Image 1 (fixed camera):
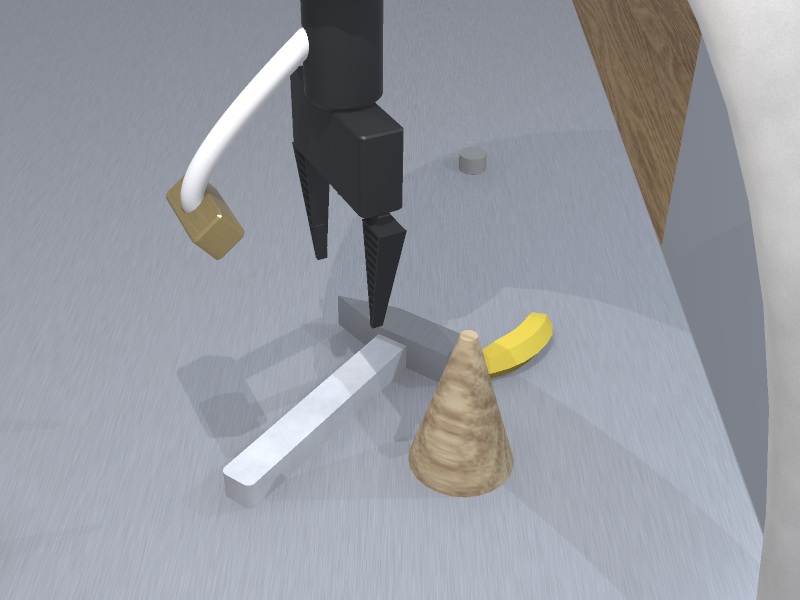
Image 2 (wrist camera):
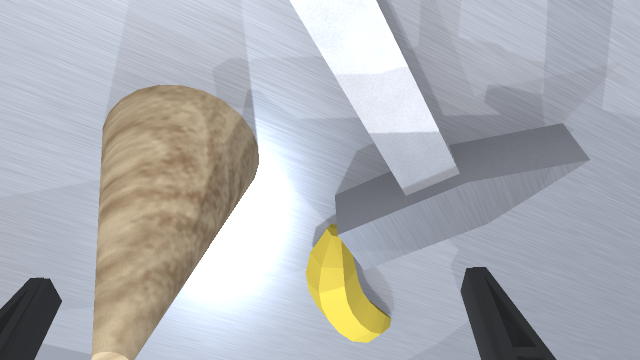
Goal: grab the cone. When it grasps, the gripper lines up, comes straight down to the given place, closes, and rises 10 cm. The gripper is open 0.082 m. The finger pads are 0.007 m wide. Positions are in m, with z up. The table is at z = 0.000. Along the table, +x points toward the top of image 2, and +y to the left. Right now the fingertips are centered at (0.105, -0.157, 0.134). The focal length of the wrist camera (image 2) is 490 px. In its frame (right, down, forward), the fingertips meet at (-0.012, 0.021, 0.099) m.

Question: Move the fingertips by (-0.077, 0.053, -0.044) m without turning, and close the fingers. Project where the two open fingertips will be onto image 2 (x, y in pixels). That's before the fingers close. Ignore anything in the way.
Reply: (29, 329) and (251, 324)

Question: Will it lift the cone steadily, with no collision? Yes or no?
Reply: No
